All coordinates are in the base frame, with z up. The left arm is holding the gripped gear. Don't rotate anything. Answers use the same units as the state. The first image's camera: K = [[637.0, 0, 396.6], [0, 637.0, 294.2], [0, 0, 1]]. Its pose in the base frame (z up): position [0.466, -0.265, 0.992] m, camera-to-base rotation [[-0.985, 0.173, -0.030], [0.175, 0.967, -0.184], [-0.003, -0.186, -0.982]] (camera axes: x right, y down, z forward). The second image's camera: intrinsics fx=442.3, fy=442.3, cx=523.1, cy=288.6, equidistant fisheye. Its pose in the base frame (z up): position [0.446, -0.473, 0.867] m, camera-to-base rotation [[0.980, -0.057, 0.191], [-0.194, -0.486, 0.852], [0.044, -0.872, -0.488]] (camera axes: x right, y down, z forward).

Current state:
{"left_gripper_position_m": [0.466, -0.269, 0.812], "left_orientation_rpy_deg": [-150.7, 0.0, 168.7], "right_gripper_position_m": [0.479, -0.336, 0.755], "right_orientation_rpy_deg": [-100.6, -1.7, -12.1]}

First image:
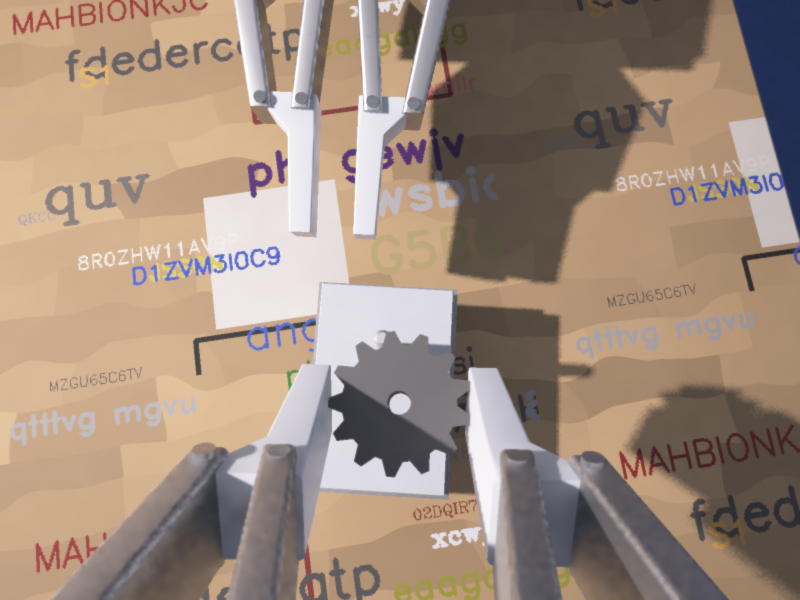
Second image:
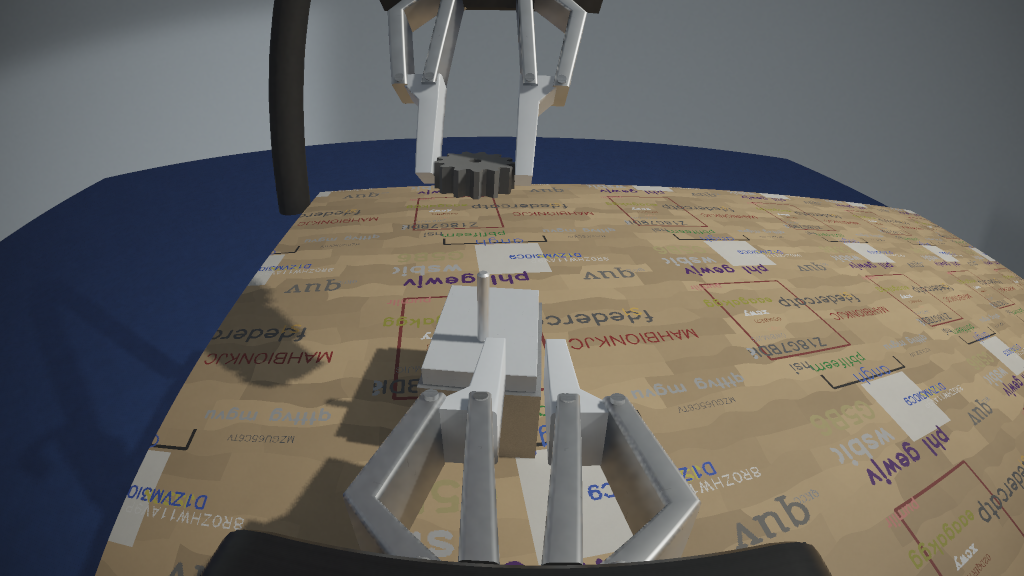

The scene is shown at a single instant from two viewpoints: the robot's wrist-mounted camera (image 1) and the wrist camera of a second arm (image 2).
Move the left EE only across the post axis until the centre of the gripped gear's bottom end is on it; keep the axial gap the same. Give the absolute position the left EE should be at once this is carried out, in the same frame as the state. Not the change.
[0.468, -0.293, 0.812]

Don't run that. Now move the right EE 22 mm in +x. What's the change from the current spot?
[0.022, 0.000, 0.000]
